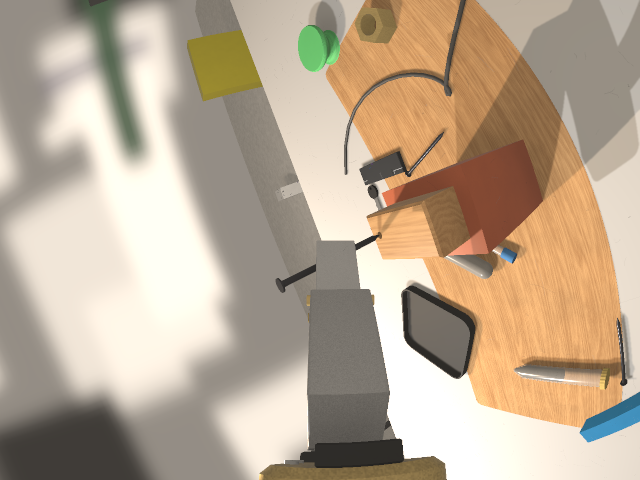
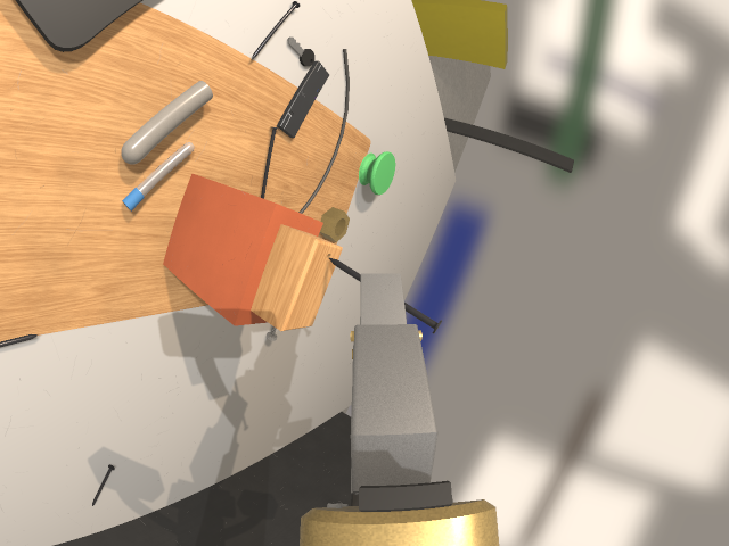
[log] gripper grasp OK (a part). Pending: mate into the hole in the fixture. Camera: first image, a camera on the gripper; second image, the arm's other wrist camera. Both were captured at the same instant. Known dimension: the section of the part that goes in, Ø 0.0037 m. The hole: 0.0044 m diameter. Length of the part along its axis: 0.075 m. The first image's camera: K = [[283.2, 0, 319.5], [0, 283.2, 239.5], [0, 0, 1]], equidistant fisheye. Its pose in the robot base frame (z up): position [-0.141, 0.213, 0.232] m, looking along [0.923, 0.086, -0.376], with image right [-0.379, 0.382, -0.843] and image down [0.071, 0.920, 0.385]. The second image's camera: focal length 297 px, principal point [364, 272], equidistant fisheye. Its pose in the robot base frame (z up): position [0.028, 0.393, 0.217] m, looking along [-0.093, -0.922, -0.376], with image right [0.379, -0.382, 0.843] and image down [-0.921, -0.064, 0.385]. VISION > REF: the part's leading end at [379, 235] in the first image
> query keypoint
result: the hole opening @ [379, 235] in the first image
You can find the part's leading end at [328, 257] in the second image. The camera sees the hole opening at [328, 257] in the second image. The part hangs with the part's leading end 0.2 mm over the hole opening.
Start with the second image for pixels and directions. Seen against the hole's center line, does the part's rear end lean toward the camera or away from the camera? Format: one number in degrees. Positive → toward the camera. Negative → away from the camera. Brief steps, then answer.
If it were straight, the part would be seen about 60° from end-on
It's seen about 62° from end-on
Its rear end leans 62 - 60 = 2° away from the camera, so its tip points toward the camera
=> -2
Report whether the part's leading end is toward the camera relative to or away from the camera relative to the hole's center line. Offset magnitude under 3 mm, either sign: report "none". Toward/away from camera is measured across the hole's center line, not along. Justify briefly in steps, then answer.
The second image: tip at [328, 257], hole at [328, 257]
The first image: tip at [379, 235], hole at [379, 235]
Let g be the gap along the axis, d the offset away from the second image's camera, and s the offset downward in the second image
s ≈ -0.1 mm
In the second image it looks 0.1 mm out along the axis: 0.87 g + 0.49 d = 0.1
In the first image it looks 0.1 mm across the axis (down is positive): -0.96 d + 0.28 s = 0.1
Solving: g = 0.2 mm, d = -0.1 mm
=> none
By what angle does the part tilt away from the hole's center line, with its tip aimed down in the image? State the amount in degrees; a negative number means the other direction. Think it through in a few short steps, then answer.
Tip at [328, 257]
50 mm back along its center line: [399, 302]
If it were straight, that would be at [404, 292]
The difference has a component of 11.5 px down in the image
At about 1.88 px/mm, that's 11.5 / 1.88 = 6.1 mm
Its rear end leans asin(6.1 / 50) = 7° that way, so its tip points up in the image
=> -7
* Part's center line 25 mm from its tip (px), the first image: [350, 249]
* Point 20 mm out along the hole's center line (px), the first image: [355, 247]
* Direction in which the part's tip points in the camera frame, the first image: [0.79, -0.36, 0.49]
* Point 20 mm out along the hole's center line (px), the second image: [356, 270]
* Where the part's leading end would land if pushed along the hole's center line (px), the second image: [328, 257]
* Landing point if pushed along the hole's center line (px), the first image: [379, 235]
